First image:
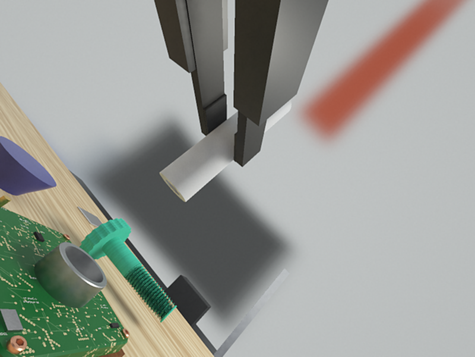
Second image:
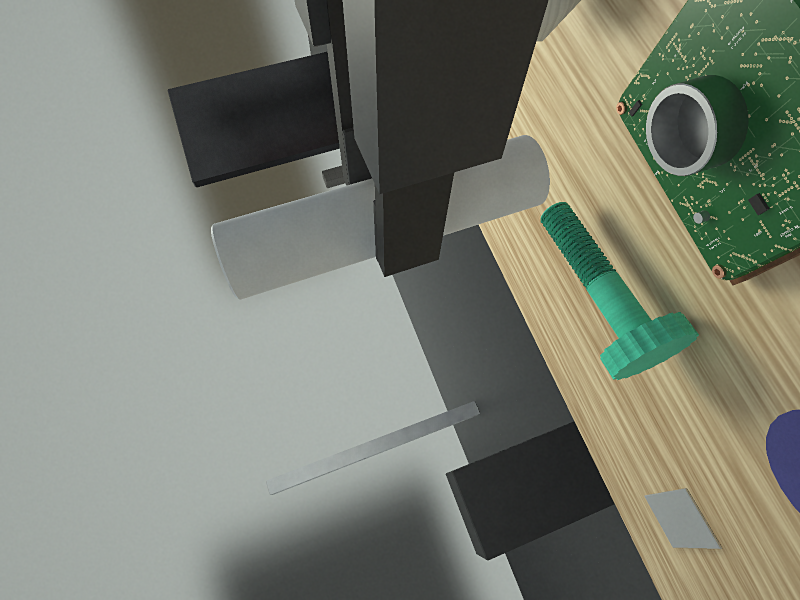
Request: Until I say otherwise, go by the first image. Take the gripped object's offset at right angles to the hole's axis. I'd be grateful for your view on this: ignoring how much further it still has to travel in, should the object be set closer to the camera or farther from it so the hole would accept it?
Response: farther
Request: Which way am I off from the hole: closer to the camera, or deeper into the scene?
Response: Closer to the camera.
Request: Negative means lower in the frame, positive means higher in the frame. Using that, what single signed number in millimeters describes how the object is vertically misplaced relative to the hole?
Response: +1.7 mm
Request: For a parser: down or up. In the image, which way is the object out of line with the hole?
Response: up
